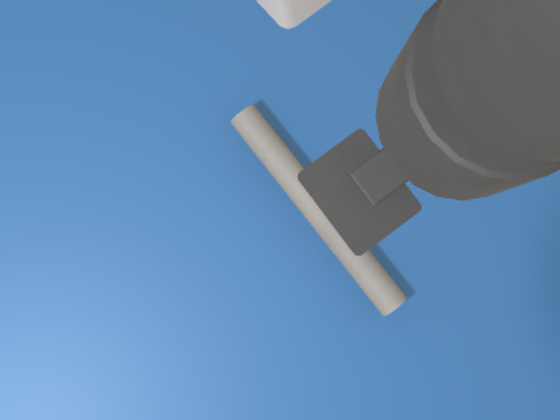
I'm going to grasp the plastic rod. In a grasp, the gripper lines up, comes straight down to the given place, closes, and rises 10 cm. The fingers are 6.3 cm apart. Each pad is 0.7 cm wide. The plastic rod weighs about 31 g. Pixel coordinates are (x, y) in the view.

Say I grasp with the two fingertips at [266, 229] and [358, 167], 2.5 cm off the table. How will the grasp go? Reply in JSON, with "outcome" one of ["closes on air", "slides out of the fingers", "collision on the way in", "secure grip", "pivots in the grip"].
{"outcome": "closes on air"}
